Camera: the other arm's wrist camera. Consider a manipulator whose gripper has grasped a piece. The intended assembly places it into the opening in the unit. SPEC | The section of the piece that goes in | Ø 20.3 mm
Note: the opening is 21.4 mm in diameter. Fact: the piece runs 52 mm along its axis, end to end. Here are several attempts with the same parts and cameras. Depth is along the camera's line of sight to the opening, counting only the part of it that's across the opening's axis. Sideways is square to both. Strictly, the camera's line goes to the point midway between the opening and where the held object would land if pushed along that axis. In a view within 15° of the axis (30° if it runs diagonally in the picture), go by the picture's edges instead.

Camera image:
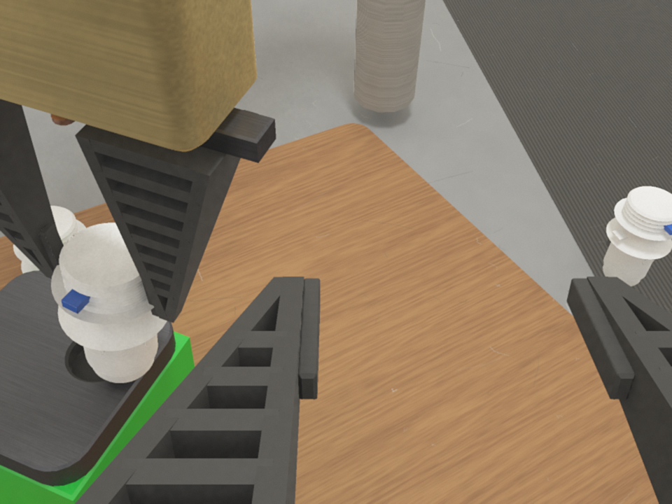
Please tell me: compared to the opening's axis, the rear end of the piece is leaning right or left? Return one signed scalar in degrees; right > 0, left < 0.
4
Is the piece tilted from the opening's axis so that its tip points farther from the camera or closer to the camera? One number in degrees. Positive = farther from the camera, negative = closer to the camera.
4
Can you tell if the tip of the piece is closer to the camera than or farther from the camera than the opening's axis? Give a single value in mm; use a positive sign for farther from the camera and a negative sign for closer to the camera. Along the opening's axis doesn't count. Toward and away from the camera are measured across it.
-7
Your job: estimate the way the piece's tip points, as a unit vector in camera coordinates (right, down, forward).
[-0.14, 0.67, 0.73]

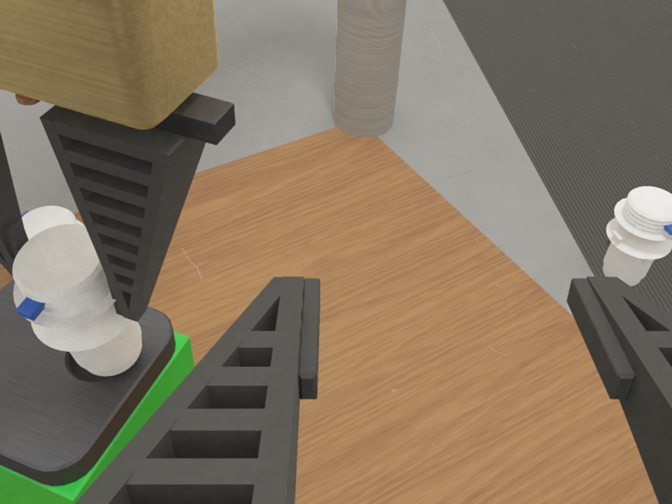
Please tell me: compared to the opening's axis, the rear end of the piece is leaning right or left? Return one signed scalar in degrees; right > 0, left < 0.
-7
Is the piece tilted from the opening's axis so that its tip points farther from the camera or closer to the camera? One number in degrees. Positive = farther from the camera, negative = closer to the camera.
5
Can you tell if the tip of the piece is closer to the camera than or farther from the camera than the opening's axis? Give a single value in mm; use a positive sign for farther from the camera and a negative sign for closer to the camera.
-2
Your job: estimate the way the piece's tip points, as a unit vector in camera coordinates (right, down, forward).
[0.04, 0.61, 0.79]

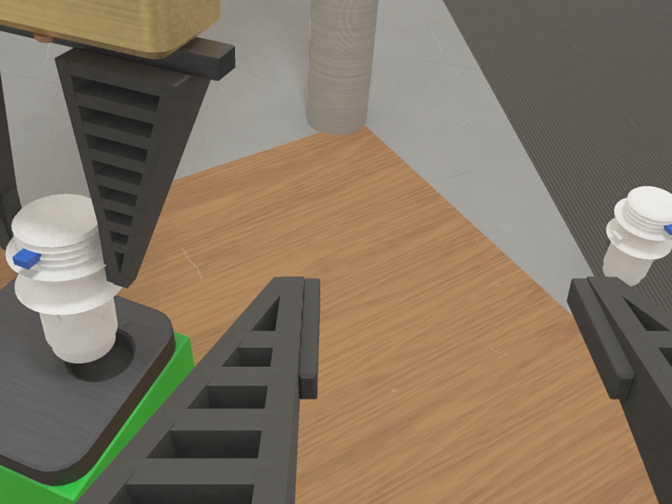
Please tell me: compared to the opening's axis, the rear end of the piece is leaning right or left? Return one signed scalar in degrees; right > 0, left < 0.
5
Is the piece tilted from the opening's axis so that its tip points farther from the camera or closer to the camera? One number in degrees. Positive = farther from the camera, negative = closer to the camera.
-5
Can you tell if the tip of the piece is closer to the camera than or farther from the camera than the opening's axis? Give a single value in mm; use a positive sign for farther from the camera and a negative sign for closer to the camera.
4
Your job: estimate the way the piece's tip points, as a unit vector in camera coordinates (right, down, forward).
[-0.08, 0.79, 0.61]

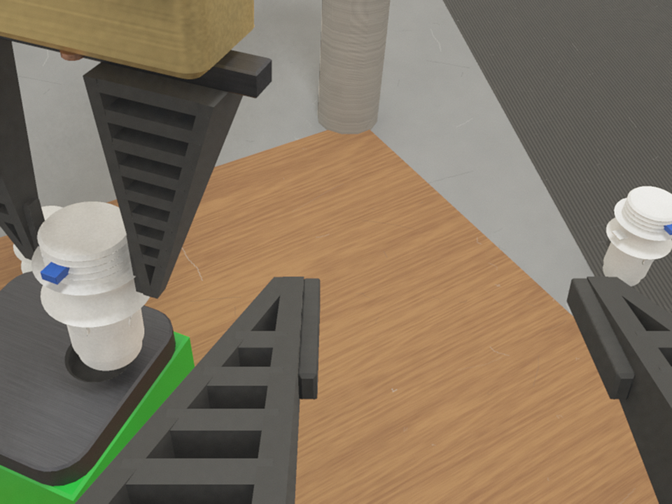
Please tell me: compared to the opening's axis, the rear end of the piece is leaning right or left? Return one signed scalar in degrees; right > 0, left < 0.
3
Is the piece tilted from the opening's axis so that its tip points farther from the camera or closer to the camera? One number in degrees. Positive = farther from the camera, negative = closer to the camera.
-2
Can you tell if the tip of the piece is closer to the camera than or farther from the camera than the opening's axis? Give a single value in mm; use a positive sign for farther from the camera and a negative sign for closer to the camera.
-4
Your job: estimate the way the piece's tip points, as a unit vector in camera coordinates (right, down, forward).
[-0.07, 0.75, 0.66]

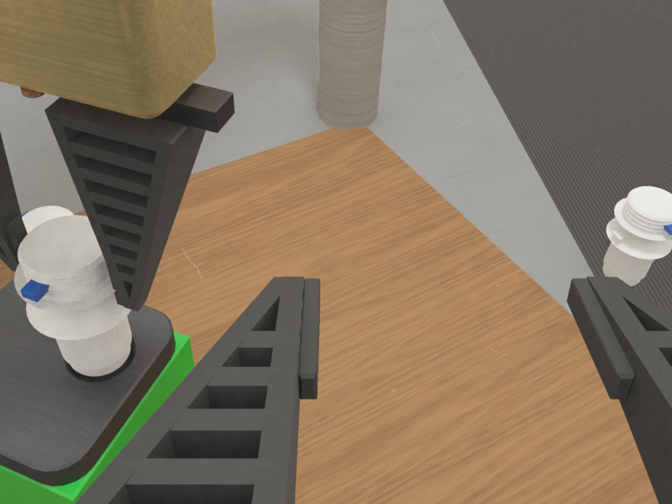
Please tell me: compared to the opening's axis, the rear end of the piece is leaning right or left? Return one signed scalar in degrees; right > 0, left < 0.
0
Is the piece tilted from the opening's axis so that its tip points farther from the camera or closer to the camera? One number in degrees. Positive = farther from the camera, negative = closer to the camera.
0
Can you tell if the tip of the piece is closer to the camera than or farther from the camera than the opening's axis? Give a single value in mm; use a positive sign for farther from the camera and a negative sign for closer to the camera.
0
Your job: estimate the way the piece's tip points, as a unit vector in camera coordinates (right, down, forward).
[-0.04, 0.71, 0.71]
